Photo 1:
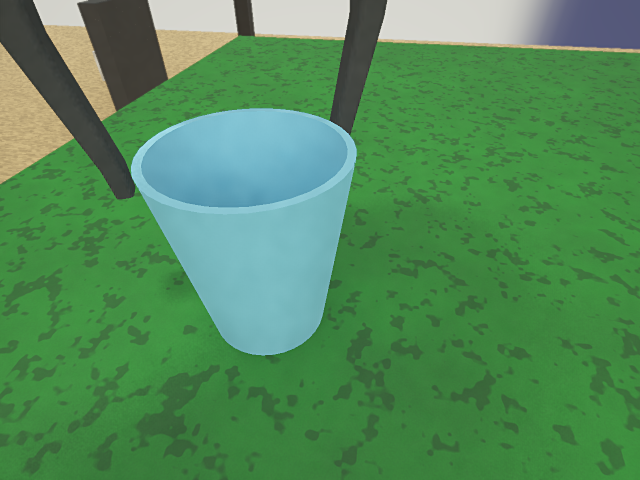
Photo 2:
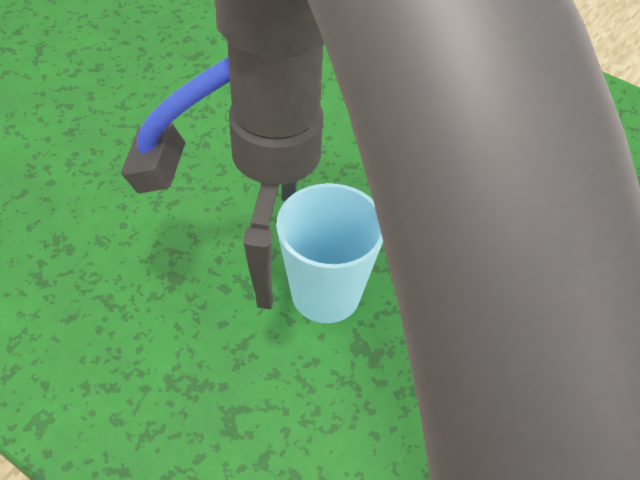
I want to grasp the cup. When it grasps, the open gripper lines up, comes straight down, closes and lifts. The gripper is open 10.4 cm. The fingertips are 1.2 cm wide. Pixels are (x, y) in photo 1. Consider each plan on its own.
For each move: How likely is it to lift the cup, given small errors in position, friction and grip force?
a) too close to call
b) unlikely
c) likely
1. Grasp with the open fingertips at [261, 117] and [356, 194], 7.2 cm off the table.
b
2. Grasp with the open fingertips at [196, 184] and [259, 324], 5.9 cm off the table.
c
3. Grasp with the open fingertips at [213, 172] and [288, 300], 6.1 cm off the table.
c
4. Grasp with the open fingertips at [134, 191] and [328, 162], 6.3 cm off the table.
b
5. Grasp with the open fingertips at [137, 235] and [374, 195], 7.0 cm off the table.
c
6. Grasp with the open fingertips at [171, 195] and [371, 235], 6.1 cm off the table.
c
